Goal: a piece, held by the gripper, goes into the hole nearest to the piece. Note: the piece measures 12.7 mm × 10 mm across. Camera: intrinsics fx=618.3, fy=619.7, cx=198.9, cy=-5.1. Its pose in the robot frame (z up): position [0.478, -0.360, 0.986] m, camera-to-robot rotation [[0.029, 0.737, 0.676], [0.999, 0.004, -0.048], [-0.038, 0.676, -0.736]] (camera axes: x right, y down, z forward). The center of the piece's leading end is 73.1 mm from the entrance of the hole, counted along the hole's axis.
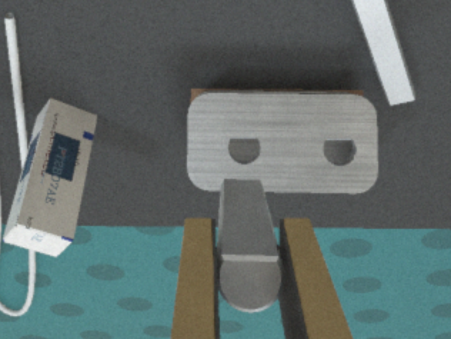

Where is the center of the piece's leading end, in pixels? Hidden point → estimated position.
(242, 191)

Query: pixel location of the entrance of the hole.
(244, 147)

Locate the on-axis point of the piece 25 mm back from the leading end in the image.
(244, 212)

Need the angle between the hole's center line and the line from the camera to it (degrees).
8

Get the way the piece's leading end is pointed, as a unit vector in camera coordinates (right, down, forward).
[0.05, 0.09, 0.99]

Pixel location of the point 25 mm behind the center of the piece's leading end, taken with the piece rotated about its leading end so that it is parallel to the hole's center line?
(244, 212)

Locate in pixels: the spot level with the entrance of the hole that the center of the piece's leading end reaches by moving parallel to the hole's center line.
(238, 153)

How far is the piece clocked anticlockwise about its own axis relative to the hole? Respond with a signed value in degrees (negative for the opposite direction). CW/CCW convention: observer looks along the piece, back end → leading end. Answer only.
0

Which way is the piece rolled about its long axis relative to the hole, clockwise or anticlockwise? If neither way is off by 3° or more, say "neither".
neither

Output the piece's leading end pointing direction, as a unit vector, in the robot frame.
[0.74, 0.00, -0.67]

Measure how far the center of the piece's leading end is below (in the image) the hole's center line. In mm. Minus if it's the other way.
2.6

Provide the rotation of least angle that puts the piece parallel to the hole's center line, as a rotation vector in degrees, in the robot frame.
[0, -1, 0]

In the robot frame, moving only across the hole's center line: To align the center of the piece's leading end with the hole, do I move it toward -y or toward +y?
+y

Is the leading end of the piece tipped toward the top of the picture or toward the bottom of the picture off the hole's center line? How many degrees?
1° up

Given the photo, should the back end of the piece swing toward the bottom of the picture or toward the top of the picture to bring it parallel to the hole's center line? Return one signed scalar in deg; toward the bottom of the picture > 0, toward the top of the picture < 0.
-1

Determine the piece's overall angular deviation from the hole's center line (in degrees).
1
